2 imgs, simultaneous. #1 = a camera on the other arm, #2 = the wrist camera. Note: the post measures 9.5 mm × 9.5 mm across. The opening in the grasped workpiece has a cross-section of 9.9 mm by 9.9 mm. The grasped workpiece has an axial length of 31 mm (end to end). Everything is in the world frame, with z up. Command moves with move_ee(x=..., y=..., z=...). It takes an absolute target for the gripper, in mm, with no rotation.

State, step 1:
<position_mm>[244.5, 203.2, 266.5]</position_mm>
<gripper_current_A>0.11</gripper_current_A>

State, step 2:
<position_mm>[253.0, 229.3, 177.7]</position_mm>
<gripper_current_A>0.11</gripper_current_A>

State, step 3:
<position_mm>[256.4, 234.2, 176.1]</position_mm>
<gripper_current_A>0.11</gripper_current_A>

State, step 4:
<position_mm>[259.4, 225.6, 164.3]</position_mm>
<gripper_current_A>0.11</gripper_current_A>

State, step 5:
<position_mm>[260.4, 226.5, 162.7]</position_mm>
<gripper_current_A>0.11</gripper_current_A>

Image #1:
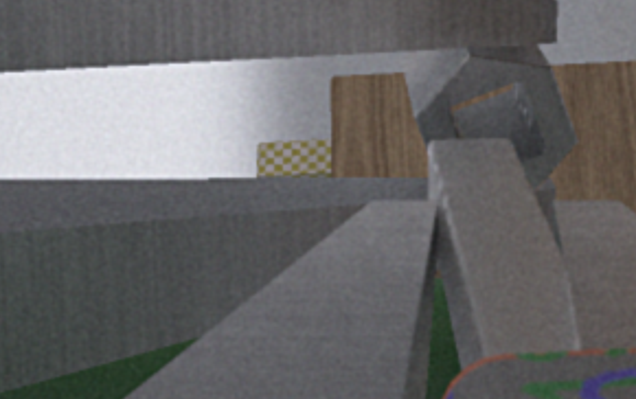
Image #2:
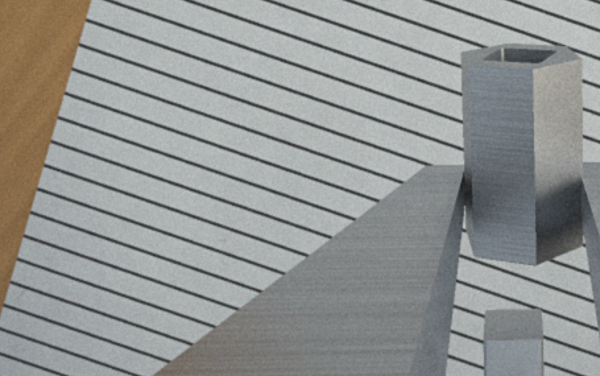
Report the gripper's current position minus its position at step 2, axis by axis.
[7.4, -2.8, -15.0]
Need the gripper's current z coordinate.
162.7 mm
